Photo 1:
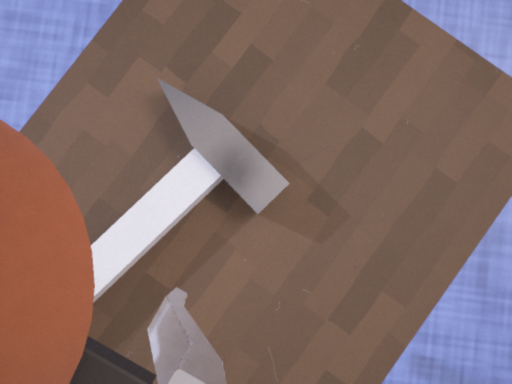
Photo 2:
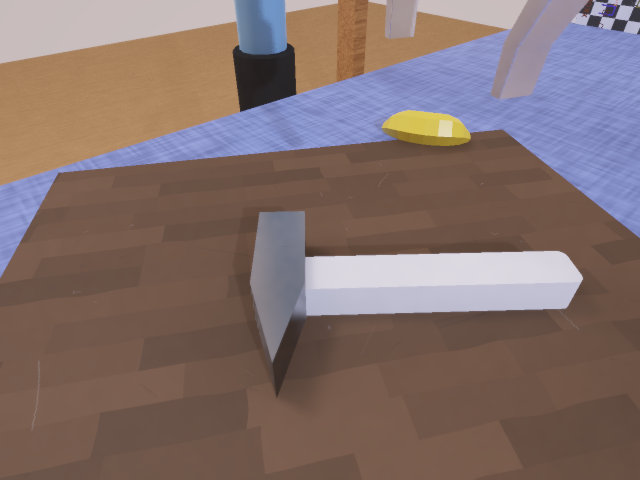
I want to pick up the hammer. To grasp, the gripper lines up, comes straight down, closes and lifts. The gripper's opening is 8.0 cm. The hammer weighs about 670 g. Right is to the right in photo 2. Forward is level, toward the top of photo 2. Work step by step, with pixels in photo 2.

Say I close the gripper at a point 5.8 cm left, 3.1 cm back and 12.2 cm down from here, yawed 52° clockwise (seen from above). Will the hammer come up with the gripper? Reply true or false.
Open fingertips: [268, 357] and [348, 264]
Their height above the table: 1.2 cm
Way in: a finger hits the hammer at [270, 350].
Answer: false
